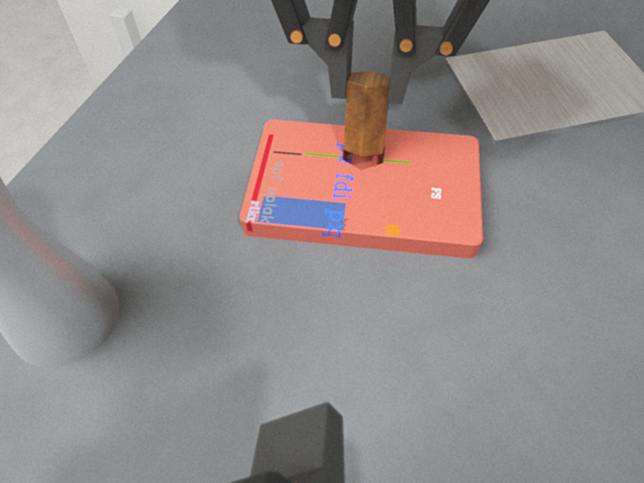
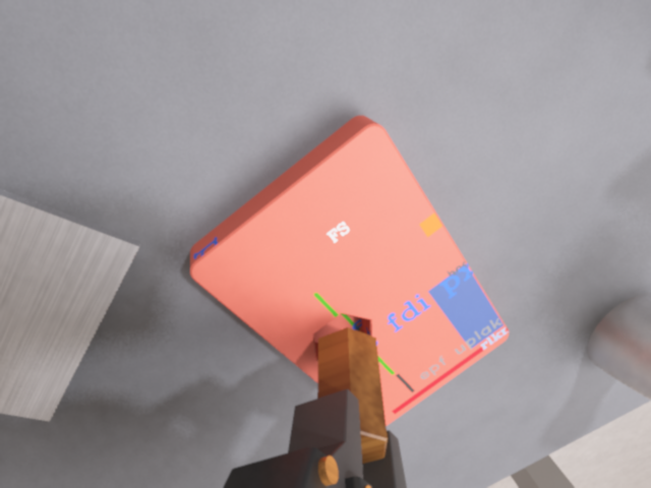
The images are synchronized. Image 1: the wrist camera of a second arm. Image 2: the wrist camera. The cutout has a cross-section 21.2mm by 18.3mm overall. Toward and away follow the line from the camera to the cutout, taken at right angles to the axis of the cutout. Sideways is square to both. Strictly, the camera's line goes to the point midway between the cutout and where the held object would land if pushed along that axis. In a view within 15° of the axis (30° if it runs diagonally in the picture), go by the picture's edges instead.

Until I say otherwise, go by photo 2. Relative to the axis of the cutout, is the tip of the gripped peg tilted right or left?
right

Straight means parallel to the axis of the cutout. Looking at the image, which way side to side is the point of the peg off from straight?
Right

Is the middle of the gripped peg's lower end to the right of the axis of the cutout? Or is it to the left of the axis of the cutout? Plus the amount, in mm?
0.0 mm

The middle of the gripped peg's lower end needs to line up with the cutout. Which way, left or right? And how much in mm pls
0.0 mm

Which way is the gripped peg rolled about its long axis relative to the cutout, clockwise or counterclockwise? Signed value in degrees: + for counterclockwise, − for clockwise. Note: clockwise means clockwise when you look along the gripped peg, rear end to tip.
-3

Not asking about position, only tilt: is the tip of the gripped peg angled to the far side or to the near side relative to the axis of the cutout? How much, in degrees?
near side, 5°

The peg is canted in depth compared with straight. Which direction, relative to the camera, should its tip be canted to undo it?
Away from the camera

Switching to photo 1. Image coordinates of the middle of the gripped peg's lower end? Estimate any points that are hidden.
[364, 147]

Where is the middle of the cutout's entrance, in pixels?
[363, 152]

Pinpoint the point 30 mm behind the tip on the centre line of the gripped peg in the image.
[369, 82]

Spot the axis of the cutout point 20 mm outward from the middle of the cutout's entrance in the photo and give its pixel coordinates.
[366, 119]

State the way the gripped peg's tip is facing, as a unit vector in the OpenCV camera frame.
[-0.02, 0.80, 0.59]

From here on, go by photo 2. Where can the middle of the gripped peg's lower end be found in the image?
[346, 346]

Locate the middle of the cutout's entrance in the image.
[343, 340]

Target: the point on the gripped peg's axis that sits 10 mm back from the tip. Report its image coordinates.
[348, 375]

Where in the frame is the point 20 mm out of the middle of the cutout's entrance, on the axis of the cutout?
[365, 387]

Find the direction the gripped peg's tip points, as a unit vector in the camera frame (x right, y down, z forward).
[0.00, -0.64, 0.77]

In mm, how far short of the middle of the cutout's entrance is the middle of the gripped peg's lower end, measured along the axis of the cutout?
3.2 mm

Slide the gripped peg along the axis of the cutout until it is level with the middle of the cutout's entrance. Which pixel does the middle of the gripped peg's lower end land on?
[343, 340]

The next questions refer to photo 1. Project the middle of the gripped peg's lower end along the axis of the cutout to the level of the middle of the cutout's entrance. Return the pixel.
[363, 152]
